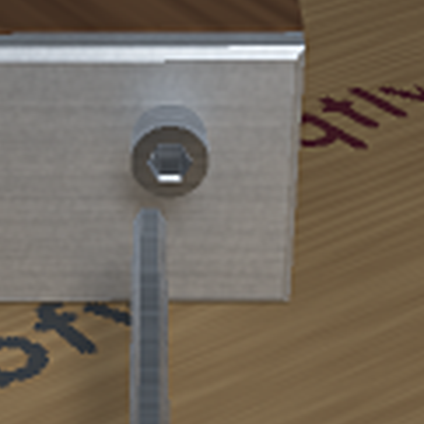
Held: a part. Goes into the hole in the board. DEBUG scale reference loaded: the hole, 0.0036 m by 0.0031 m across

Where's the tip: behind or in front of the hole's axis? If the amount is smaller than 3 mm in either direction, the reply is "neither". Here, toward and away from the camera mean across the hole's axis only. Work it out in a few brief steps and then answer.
Tip at (149, 220), hole at (169, 162)
Gap along the axis ≈ 9.6 mm
Pushed straight in, it lands at (149, 170)
Its miss has a component of 8.1 px away from the viewer
Scale that way ≈ 9.66 px/mm
Offset = 8.1 / 9.66 = 0.8 mm
So: neither

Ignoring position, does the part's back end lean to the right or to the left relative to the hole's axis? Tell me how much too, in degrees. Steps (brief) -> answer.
Tip at (149, 220)
30 mm back along its center line: (149, 419)
If it were straight, that would be at (149, 419)
The difference has a component of 0.0 px to the left
At about 13.43 px/mm, that's 0.0 / 13.43 = 0.0 mm
Its back end leans asin(0.0 / 30) = 0° that way
So: 0 deg

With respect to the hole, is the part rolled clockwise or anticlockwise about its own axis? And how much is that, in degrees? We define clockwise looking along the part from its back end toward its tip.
Hard to tell from this view: probably between 19 deg clockwise and 10 deg anticlockwise. I'd look again from closer, or from another side.
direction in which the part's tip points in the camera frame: [0.00, -0.64, 0.77]
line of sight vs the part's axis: 29 deg
